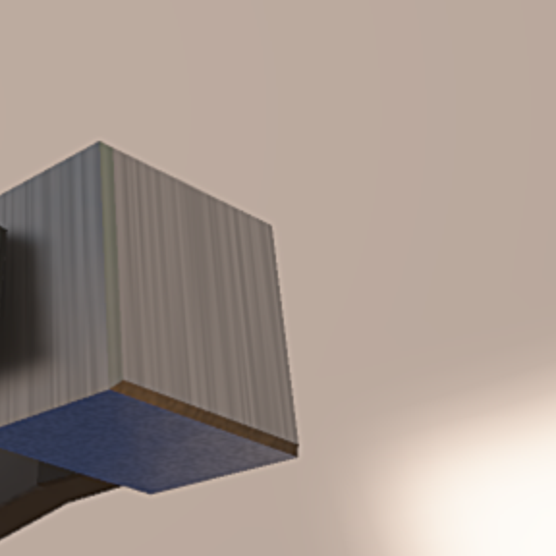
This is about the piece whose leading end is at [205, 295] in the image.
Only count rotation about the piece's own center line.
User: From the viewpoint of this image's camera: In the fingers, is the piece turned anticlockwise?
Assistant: yes
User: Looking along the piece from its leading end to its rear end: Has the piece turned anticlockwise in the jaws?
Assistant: yes
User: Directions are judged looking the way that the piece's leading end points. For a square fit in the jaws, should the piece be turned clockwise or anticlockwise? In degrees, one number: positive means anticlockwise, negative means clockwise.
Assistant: 6
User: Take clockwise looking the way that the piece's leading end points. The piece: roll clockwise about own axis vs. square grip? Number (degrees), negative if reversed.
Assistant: 6
